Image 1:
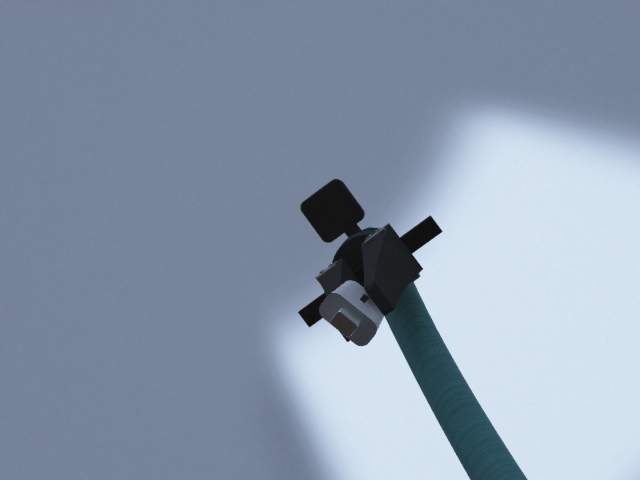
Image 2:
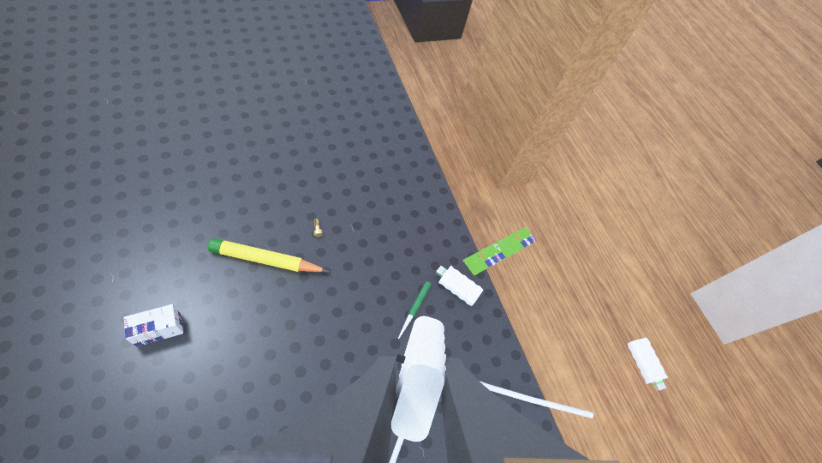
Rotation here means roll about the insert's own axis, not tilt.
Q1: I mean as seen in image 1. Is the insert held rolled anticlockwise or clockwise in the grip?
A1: anticlockwise
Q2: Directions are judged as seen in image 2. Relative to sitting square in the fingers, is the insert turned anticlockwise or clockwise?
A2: clockwise
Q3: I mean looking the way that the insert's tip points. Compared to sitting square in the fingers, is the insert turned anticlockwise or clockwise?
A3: clockwise
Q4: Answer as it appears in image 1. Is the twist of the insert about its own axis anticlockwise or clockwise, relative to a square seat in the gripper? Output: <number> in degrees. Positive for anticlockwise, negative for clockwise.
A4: 16
